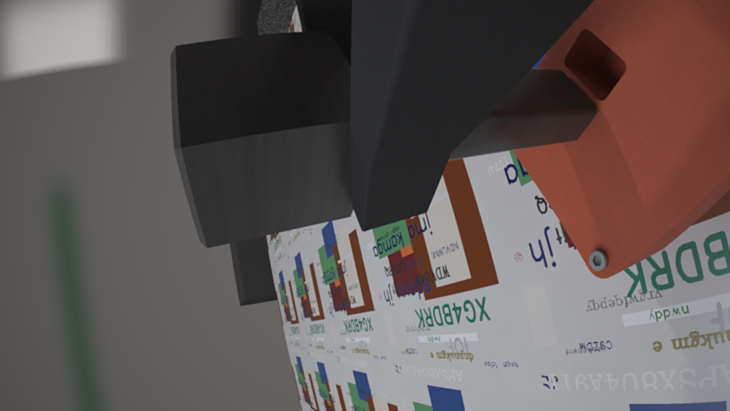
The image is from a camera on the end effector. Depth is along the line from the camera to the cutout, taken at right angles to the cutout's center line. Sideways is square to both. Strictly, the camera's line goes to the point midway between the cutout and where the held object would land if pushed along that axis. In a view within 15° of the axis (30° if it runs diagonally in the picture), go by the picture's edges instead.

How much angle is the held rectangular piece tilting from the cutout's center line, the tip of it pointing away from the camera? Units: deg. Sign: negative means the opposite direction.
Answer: -0.2
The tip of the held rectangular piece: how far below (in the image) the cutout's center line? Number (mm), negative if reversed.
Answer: 12.3
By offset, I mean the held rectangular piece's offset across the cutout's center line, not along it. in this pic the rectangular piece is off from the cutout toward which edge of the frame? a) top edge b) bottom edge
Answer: b
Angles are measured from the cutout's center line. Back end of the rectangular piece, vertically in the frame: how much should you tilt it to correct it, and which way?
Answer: 5.6°, up
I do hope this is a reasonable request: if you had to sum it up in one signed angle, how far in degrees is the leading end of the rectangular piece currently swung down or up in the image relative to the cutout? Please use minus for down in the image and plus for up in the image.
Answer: +5.6°
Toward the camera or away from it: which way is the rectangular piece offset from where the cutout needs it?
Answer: Away
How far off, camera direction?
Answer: 5.4 mm too far from the camera.
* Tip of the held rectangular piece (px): (567, 104)
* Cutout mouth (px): (593, 63)
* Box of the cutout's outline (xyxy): [561, 26, 629, 104]
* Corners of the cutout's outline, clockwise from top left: (584, 26), (629, 66), (602, 104), (561, 62)
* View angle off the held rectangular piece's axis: 36.3°
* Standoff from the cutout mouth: 1.8 mm
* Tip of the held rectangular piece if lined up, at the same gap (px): (590, 62)
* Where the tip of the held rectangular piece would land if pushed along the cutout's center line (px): (571, 105)
